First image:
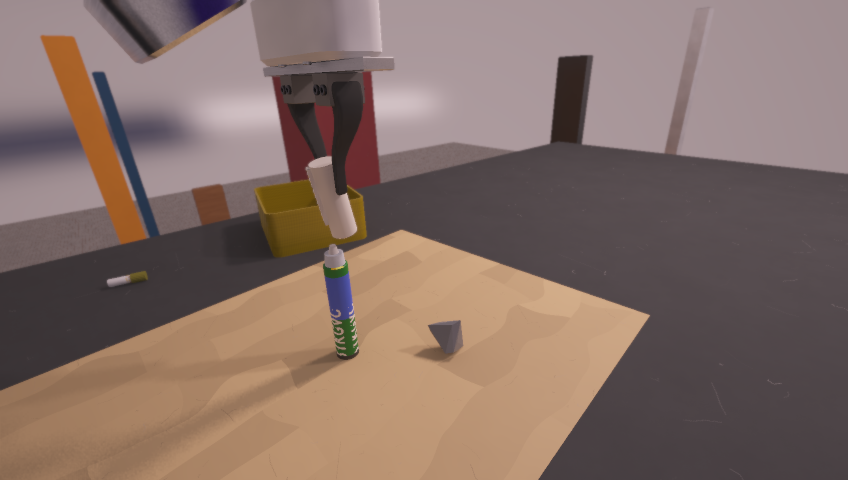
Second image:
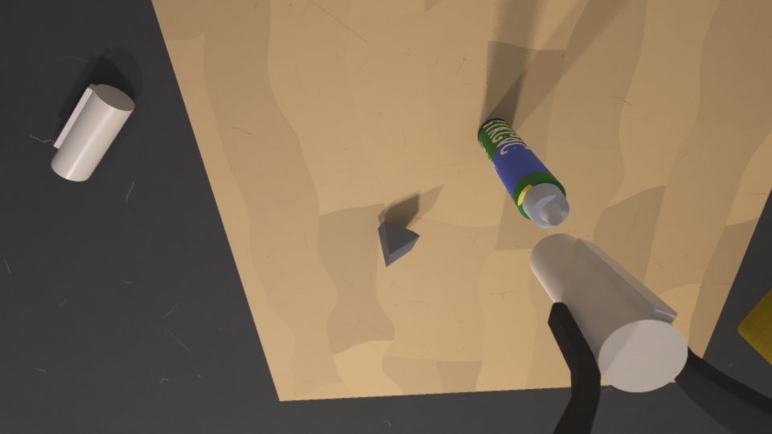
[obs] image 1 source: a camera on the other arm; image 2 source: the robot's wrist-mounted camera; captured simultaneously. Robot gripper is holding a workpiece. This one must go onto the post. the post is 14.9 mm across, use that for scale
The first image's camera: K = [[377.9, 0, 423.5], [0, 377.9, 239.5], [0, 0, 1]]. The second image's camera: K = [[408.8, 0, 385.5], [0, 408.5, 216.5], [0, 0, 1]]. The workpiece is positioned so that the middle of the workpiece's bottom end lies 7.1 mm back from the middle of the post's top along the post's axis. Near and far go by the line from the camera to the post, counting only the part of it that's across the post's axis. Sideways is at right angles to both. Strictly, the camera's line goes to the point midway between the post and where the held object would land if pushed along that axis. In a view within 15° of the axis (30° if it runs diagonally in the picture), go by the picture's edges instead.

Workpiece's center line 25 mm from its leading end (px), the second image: (587, 292)
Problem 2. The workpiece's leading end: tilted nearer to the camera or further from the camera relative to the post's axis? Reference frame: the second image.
Further
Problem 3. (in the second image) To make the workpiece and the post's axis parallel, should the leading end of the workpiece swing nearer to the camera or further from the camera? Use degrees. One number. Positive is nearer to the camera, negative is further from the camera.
11
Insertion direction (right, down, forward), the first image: [0.04, 0.92, 0.40]
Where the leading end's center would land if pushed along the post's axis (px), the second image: (550, 247)
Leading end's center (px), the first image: (344, 231)
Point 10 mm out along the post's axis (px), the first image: (330, 232)
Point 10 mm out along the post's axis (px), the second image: (566, 235)
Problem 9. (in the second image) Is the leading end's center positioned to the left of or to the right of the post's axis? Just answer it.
Left
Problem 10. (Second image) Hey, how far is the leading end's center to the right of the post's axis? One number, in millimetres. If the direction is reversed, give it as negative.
-6.7
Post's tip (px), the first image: (332, 245)
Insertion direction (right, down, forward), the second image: [0.01, -0.48, 0.88]
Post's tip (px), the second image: (556, 220)
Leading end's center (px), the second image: (557, 258)
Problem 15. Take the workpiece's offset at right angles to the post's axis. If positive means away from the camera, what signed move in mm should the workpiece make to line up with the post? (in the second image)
-8.9 mm
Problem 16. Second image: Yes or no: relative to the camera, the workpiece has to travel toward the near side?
Yes
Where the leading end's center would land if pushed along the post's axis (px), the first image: (345, 240)
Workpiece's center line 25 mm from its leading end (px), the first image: (335, 201)
